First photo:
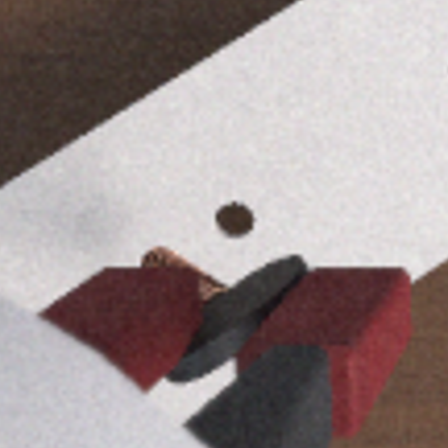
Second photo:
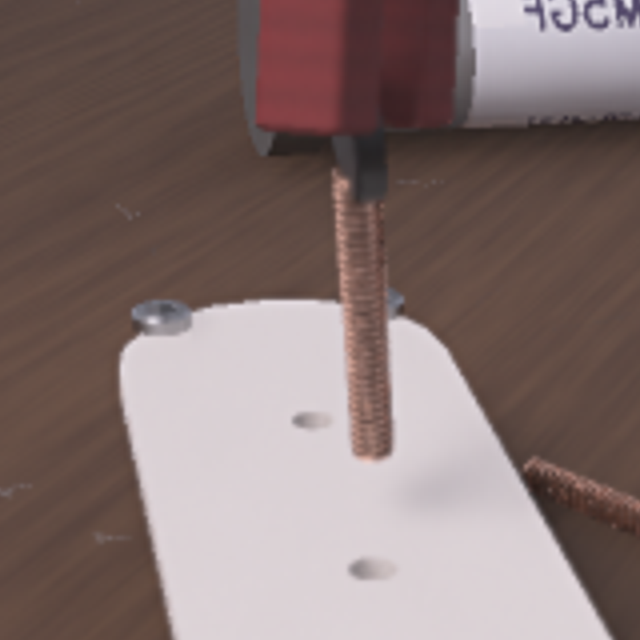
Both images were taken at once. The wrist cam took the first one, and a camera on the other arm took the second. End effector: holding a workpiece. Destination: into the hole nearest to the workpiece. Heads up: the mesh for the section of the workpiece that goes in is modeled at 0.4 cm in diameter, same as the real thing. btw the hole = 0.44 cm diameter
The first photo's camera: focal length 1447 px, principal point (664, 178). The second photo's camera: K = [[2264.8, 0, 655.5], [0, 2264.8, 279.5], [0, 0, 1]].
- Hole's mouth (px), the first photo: (234, 220)
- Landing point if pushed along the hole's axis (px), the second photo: (372, 525)
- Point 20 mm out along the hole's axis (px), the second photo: (374, 358)
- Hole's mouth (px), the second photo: (372, 568)
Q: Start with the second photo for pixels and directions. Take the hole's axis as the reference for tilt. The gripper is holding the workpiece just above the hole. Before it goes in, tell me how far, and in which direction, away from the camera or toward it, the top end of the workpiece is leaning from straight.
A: 15.8 degrees, toward the camera
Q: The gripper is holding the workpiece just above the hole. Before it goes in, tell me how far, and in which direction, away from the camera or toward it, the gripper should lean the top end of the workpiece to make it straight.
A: 15.8 degrees, away from the camera
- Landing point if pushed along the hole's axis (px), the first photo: (164, 250)
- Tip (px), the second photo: (373, 450)
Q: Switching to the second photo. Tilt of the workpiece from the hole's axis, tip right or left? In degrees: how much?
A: 2.8° right
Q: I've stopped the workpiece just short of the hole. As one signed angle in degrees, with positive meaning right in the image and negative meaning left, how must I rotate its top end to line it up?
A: 2.8°
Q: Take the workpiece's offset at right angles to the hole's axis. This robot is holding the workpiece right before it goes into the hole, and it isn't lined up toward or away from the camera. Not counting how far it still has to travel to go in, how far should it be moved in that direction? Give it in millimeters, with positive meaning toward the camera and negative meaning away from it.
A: +8.3 mm
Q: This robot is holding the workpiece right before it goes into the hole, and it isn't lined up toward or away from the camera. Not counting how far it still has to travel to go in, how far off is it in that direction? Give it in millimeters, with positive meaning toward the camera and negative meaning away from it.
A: -8.3 mm
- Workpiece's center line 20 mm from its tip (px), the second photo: (362, 271)
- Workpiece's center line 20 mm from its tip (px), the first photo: (198, 292)
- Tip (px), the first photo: (158, 264)
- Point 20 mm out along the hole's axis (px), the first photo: (225, 256)
